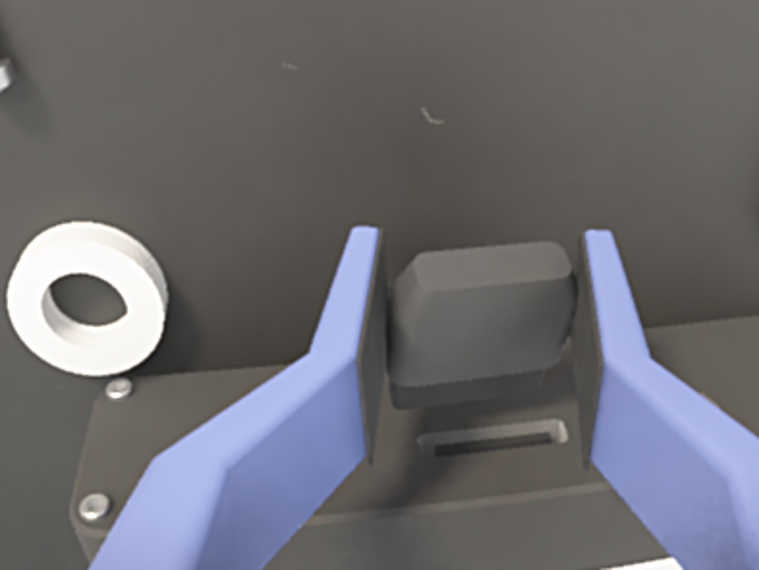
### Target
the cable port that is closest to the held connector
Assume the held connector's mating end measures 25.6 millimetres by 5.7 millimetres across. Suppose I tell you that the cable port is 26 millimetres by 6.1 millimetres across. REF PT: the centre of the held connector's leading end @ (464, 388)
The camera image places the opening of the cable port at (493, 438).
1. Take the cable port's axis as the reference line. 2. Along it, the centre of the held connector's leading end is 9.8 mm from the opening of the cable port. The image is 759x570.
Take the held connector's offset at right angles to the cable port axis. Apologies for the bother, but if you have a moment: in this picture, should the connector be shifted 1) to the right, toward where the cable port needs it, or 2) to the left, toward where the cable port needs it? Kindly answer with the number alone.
1
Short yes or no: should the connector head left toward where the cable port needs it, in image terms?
No
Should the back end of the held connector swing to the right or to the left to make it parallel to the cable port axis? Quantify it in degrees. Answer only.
7.9 deg left
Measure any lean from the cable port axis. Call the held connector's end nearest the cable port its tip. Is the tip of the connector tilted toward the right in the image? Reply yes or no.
no
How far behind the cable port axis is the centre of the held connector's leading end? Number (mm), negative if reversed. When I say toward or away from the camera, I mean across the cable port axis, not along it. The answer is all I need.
2
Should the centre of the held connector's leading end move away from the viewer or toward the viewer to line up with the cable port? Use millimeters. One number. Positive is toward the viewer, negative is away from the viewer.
2
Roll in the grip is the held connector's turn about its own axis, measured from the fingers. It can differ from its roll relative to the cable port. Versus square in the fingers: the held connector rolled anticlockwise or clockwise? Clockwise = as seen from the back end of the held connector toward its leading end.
Anticlockwise
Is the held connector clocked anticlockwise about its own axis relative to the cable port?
Yes
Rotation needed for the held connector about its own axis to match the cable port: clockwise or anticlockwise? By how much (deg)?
5.6 deg clockwise
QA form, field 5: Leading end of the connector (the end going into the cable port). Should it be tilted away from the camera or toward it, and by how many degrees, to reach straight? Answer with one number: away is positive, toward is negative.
-14.9°
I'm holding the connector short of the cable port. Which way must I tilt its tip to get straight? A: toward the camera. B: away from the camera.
A
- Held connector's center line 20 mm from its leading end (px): (482, 313)
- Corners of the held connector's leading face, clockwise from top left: (386, 383), (530, 365), (540, 391), (393, 411)
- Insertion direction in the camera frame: [0.02, 0.84, 0.54]
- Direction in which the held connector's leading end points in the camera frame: [-0.10, 0.67, 0.74]
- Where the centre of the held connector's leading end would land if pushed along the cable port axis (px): (464, 430)
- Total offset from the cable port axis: 6 mm
